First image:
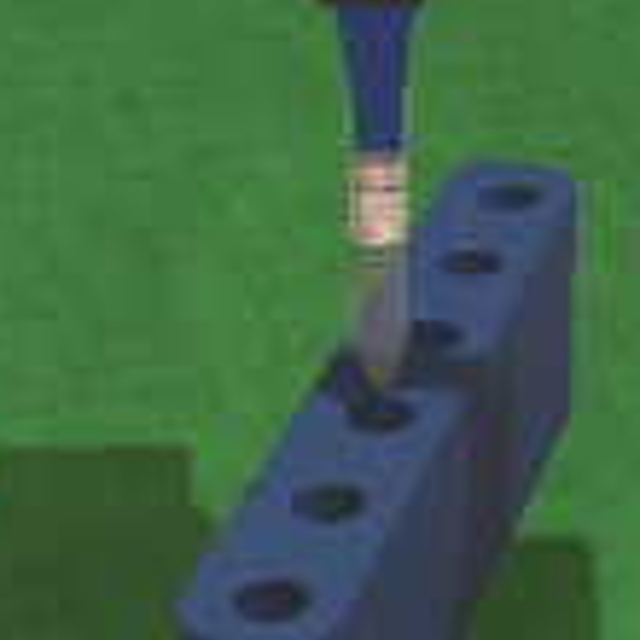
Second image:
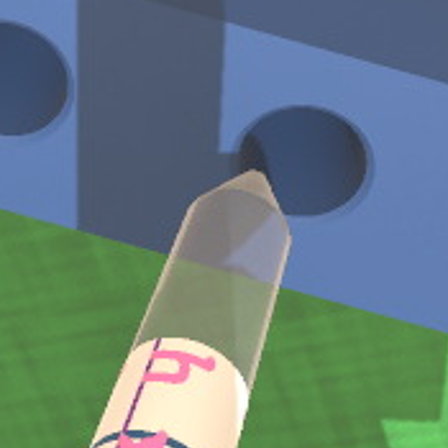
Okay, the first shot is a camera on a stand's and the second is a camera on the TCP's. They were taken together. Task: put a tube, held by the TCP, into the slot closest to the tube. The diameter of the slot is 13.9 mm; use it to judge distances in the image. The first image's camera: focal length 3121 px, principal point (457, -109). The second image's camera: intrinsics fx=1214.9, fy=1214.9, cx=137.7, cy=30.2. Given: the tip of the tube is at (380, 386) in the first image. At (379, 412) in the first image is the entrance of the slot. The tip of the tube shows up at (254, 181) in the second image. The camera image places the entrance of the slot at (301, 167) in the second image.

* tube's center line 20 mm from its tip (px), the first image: (379, 291)
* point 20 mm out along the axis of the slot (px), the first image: (379, 323)
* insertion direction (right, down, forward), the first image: [0.00, 0.93, 0.36]
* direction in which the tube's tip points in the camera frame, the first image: [0.00, 0.98, 0.22]
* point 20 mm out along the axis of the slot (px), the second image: (302, 284)
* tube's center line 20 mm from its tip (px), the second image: (214, 300)
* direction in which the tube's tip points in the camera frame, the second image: [0.27, -0.44, 0.86]
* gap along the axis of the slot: 3 mm
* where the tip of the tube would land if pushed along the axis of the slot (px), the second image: (255, 165)
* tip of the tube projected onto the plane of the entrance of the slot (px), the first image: (380, 399)
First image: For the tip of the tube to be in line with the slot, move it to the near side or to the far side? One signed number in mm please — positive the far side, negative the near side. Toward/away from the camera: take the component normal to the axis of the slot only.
-5
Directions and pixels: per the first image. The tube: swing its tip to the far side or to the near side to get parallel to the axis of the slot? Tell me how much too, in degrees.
9° to the far side
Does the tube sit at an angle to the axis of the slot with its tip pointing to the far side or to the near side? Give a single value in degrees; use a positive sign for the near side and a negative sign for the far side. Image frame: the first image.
+9
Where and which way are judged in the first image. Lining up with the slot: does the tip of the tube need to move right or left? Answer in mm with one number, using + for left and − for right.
0
